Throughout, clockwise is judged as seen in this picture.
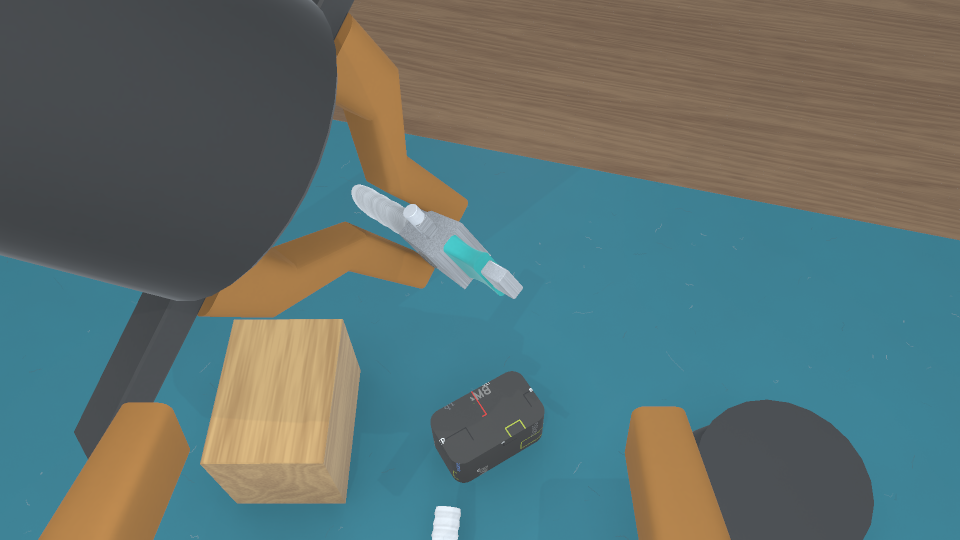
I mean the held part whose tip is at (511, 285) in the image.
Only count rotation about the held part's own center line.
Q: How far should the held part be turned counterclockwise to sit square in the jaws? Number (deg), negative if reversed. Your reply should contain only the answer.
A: 15

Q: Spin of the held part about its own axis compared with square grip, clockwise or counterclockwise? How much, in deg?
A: clockwise, 15°
